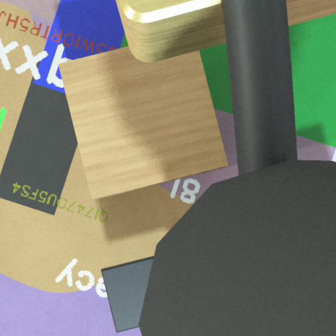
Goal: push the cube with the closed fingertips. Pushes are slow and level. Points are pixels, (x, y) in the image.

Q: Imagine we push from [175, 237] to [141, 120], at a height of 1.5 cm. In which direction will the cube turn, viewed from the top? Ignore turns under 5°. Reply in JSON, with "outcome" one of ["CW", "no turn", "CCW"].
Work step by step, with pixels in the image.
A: In the image, it goes mostly up.
The center of mass is at [143, 121].
The push's line passes through the center of mass.
Pushing up, through the center of mass, slides it with almost no turn.
Answer: {"outcome": "no turn"}
